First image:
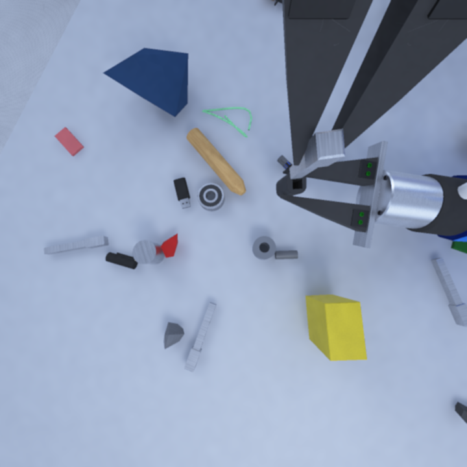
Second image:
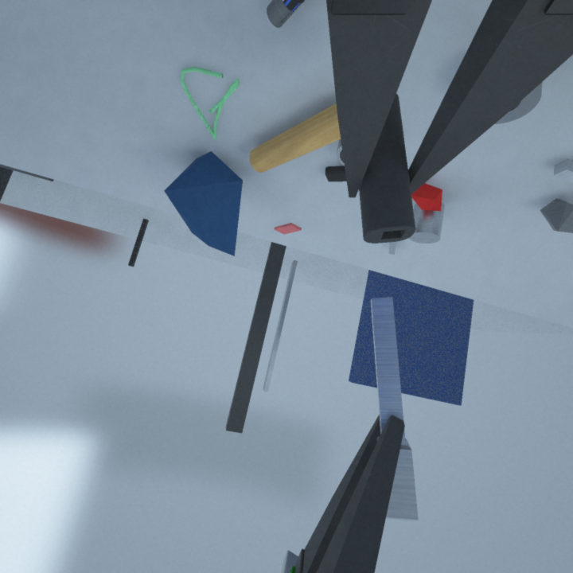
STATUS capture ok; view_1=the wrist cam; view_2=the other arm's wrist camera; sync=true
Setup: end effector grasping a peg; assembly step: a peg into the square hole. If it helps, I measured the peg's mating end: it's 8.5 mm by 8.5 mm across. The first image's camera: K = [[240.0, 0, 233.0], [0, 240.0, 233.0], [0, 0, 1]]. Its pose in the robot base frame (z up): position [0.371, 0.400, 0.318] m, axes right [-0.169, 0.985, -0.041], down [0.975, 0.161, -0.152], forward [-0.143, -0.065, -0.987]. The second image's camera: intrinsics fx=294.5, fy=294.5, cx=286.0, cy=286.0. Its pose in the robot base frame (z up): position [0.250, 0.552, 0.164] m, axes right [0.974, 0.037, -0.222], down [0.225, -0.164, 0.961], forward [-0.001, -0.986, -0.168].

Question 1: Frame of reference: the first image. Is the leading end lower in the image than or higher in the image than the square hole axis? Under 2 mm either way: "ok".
Higher
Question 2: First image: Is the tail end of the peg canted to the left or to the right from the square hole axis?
Left
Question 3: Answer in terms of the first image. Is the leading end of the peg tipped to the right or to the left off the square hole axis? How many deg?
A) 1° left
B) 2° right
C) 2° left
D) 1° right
B
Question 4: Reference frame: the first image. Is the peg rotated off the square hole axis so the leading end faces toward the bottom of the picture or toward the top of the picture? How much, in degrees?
0°
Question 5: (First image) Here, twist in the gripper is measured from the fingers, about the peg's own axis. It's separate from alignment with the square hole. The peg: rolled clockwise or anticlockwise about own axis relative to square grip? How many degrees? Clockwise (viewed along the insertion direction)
Anticlockwise, 7°
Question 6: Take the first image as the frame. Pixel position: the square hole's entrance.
(297, 184)
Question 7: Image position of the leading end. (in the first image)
(295, 173)
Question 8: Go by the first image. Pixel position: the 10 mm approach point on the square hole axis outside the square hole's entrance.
(300, 182)
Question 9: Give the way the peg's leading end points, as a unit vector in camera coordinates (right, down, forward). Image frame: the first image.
[0.07, -0.10, 0.99]
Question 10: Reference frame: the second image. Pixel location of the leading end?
(381, 298)
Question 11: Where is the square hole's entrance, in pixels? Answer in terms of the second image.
(392, 234)
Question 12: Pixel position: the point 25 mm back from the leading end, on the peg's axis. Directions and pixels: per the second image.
(386, 358)
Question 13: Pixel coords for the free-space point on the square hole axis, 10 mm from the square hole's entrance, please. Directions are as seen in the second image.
(395, 257)
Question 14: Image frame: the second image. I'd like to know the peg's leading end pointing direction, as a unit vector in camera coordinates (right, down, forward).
[-0.03, -0.98, 0.18]
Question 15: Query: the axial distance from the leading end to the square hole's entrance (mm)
26 mm
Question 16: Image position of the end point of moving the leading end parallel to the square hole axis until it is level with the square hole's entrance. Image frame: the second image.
(375, 242)
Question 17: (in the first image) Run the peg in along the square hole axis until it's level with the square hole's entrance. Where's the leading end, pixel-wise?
(288, 177)
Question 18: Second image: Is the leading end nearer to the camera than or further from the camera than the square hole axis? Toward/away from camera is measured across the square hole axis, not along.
Further
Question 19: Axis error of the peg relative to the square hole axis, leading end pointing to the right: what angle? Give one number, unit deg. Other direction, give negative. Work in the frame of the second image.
1
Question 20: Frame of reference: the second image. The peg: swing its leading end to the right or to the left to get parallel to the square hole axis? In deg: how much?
Left, 1°
